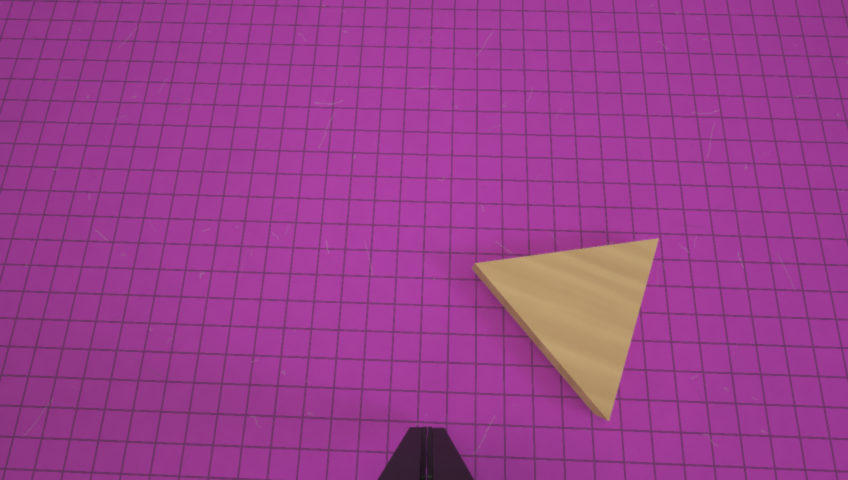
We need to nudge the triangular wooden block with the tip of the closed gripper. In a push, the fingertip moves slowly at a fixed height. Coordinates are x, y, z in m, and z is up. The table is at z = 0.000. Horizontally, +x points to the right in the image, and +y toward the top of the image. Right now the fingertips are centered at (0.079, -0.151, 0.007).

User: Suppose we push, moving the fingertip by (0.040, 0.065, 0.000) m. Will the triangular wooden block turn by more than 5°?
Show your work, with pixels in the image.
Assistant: The push goes from (427, 432) to (521, 268).
In the image, it goes mostly up.
The center of mass is at (574, 305).
The push's line passes left of the center of mass.
Pushing up, left of the center of mass, turns it clockwise.
Answer: Yes
